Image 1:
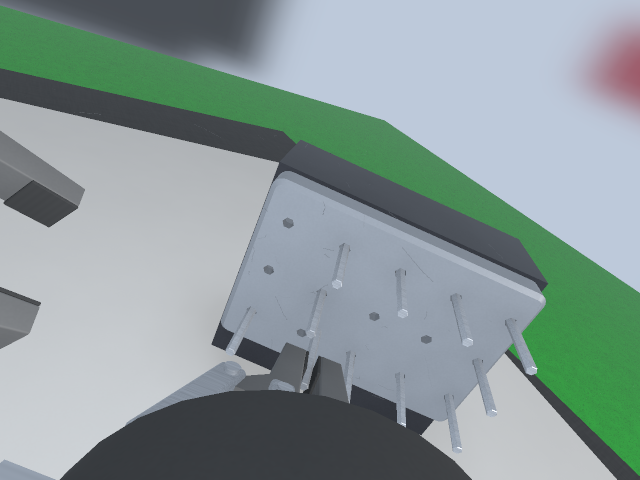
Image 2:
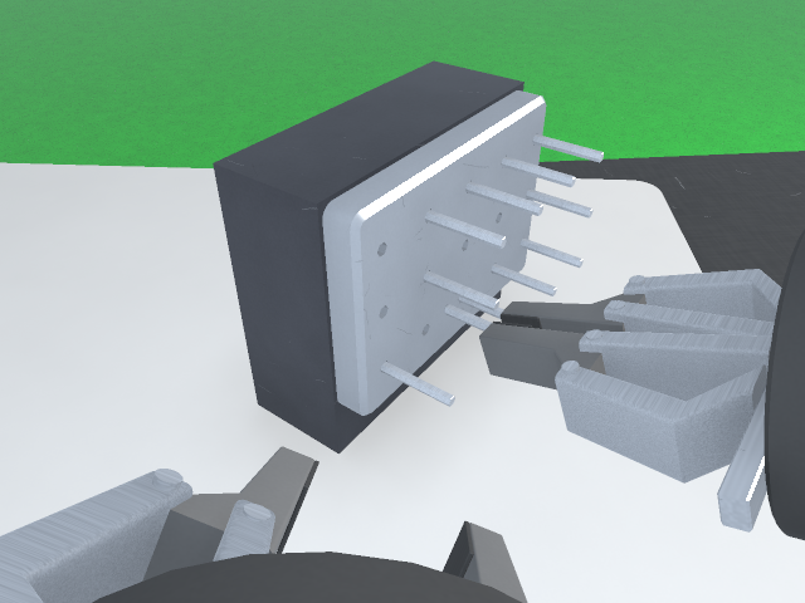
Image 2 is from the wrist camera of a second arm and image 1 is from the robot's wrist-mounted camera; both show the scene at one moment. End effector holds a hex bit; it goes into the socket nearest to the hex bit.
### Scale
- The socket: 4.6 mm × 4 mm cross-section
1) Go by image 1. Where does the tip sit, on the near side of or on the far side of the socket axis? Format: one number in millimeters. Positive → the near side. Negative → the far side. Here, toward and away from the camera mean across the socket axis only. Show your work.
Image 1: tip at (317, 330), socket at (301, 332)
Image 2: tip at (446, 308), socket at (425, 329)
Let g be the gap along the axis, d the offset away from image 1's camera, and s the offset to the right in image 1
s ≈ 6.1 mm
In image 1 it looks -2.8 mm out along the axis: 0.64 g + 0.76 d - 0.02 s = -2.8
In image 2 it looks 3.4 mm out along the axis: 0.9 g + 0.35 d + 0.25 s = 3.4
Solving: g = 5.1 mm, d = -7.8 mm
=> 7.8

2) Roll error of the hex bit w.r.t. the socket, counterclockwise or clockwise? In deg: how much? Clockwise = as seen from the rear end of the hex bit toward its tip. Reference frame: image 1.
Can't tell exactly from this view: probably between 21° clockwise and 13° counterclockwise. I'd look again from closer, or from another side.
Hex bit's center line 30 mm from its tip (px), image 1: (303, 385)
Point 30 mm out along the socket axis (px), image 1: (285, 385)
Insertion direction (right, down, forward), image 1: [0.15, -0.43, 0.89]
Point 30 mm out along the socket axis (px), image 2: (501, 364)
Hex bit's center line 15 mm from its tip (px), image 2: (484, 325)
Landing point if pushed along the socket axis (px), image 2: (434, 303)
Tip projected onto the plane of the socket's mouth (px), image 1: (319, 323)
